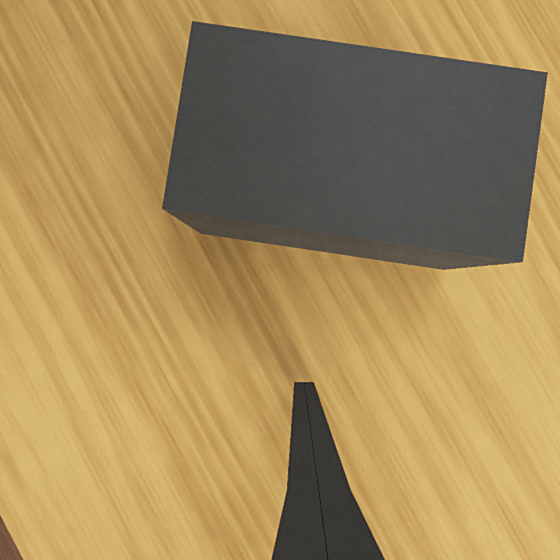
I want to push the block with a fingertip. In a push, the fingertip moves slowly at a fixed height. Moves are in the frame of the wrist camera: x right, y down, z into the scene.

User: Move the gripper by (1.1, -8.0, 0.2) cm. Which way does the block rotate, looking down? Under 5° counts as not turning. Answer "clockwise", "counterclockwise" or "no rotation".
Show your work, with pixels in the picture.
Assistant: The push goes from (303, 386) to (327, 213).
In the picture, it goes mostly up.
The center of mass is at (341, 168). Projected to the push's height, it's at (333, 183).
The push's line passes through the center of mass.
Pushing up, through the center of mass, slides it with almost no turn.
Answer: no rotation

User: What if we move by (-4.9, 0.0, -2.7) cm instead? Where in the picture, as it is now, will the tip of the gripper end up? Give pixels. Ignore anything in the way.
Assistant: (173, 415)

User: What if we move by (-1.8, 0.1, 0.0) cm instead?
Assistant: (264, 389)

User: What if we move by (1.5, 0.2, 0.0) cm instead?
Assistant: (335, 390)

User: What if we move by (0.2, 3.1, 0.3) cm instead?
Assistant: (307, 448)

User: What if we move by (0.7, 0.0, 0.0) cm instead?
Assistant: (319, 386)
